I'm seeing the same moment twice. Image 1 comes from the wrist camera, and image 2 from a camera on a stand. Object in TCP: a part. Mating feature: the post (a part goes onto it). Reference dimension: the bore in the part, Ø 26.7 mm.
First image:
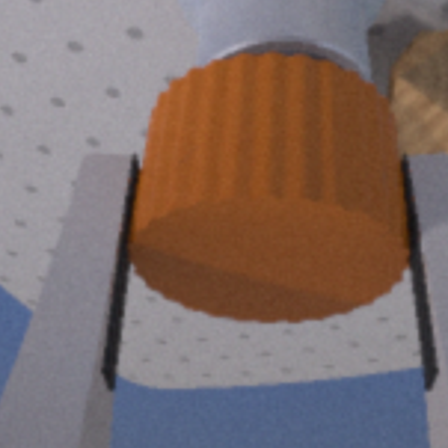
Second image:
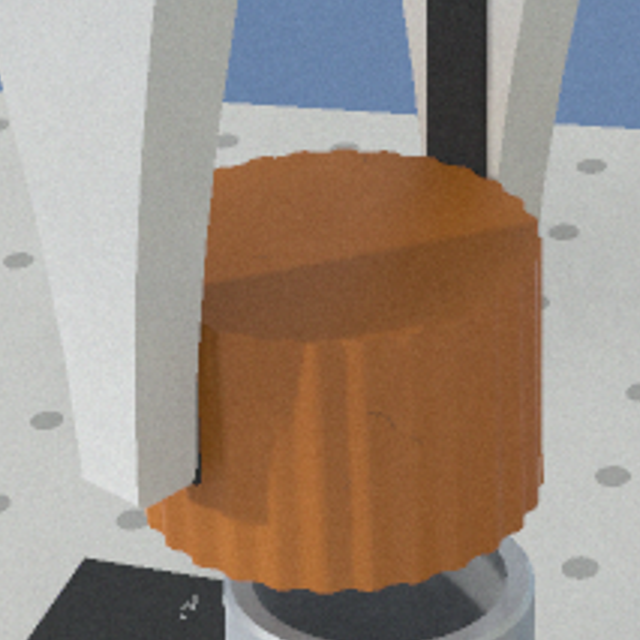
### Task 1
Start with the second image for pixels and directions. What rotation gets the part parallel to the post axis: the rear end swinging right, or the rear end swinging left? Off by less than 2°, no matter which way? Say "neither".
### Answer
neither
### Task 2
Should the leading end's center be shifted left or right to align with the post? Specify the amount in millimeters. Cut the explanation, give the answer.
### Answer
3.0 mm right
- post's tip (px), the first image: [283, 98]
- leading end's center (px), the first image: [272, 132]
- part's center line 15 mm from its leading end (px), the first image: [269, 224]
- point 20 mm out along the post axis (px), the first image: [285, 213]
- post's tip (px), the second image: [379, 574]
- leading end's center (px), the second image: [340, 479]
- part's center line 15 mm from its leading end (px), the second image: [333, 313]
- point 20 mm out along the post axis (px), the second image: [376, 355]
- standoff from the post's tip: 8.5 mm
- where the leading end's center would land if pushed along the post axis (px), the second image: [342, 569]
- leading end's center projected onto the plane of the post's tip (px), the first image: [272, 86]
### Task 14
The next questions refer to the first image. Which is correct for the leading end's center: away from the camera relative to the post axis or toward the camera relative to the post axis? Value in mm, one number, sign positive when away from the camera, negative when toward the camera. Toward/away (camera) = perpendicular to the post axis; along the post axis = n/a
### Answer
-2.7
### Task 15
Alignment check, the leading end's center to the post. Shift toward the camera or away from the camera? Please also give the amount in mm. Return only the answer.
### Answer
2.7 mm away
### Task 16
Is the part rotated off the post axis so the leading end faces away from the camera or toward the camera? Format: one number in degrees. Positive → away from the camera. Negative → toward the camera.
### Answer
0.1
